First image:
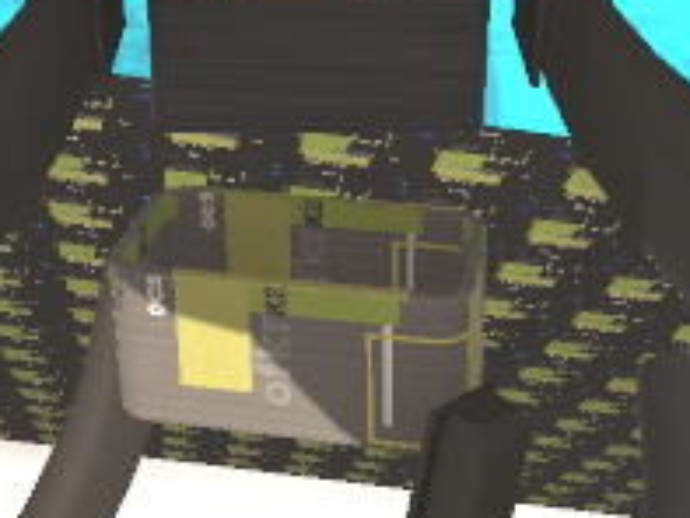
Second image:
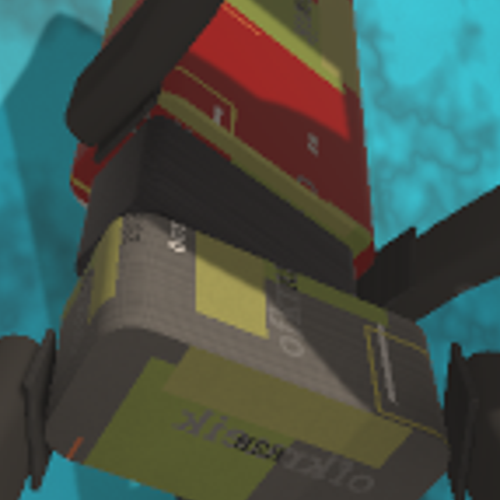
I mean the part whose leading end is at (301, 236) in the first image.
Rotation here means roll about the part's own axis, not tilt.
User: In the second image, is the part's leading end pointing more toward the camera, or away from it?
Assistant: Away
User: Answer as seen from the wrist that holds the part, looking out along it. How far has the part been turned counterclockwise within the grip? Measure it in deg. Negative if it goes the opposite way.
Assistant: -27
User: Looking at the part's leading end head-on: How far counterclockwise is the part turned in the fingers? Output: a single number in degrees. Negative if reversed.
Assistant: 27
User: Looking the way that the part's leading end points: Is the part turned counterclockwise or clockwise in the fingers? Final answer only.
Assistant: Clockwise
